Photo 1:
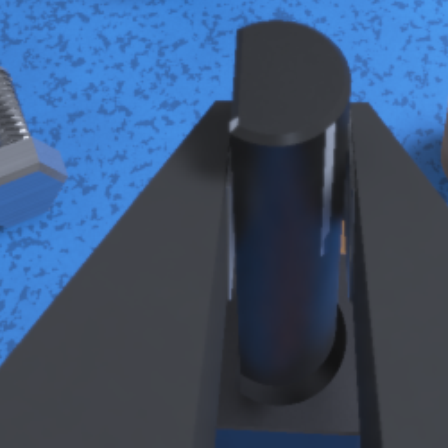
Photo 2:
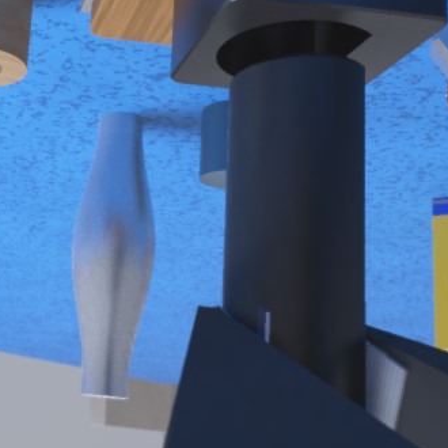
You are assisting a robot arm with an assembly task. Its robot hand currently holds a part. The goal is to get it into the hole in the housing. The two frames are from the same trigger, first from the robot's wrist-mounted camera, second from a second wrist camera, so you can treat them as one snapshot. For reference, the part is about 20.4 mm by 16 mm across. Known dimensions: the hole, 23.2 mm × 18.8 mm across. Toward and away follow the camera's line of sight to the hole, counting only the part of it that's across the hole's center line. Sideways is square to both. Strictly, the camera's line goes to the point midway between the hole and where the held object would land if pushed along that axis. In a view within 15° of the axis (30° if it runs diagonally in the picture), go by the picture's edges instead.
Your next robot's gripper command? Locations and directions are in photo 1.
It's lined up and straight, so guide it straight in.
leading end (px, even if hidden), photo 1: [276, 326]
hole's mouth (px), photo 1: [280, 334]
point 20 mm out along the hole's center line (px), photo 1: [280, 275]
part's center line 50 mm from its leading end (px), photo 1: [276, 157]
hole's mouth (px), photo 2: [295, 55]
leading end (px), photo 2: [300, 78]
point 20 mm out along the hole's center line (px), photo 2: [293, 181]
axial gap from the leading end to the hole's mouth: 3.9 mm
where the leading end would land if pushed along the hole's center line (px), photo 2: [300, 54]
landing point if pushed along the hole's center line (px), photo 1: [276, 337]
